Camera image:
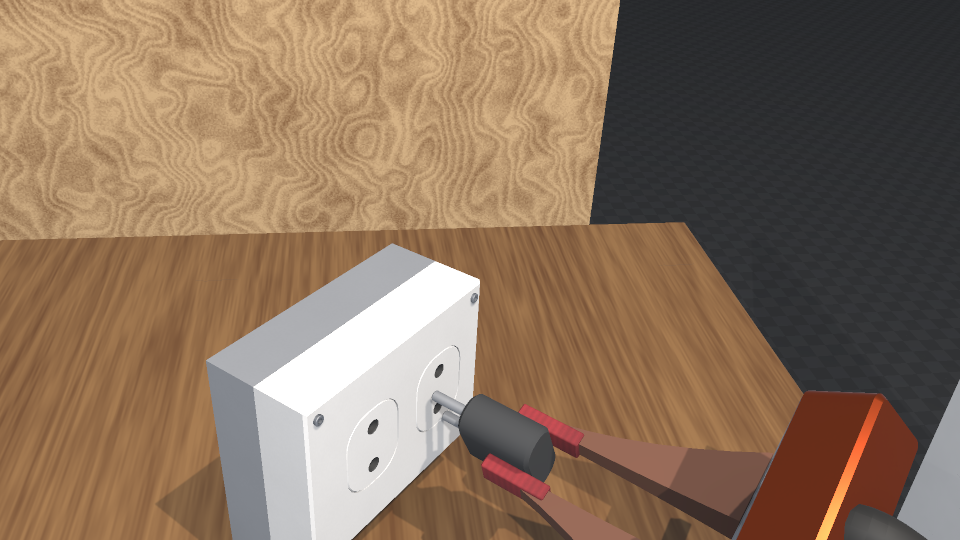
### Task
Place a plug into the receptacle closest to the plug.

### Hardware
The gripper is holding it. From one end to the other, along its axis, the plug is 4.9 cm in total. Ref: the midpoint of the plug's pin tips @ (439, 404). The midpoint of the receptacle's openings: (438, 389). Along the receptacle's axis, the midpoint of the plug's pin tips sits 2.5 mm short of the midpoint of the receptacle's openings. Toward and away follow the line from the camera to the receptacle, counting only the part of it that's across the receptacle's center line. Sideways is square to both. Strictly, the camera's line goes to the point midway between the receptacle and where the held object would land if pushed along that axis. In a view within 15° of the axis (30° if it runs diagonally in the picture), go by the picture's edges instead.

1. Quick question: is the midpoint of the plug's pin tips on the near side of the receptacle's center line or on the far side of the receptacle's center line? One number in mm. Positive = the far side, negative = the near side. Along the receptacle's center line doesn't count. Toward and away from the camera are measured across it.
2.1
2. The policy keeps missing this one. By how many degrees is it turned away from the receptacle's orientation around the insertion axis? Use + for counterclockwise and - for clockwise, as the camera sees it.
27°
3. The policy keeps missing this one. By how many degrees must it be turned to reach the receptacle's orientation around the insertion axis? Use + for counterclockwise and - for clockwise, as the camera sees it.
-27°
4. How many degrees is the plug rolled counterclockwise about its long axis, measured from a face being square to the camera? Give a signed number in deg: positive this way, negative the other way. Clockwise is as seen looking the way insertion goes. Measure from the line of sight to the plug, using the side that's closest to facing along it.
-15
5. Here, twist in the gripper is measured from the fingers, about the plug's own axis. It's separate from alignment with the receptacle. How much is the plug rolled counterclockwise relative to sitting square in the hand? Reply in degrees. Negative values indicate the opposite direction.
8
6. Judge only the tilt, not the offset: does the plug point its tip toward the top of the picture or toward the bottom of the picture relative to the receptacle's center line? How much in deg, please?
1° up
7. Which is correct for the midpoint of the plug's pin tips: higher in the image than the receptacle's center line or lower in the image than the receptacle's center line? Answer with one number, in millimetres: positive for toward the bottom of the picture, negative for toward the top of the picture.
5.5
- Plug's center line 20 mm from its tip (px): (480, 426)
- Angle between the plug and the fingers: 0°
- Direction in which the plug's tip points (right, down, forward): [-0.82, -0.37, 0.43]
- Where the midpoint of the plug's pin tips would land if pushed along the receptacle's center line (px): (434, 402)
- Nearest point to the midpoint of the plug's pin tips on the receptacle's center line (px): (443, 391)
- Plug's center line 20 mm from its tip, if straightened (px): (480, 425)
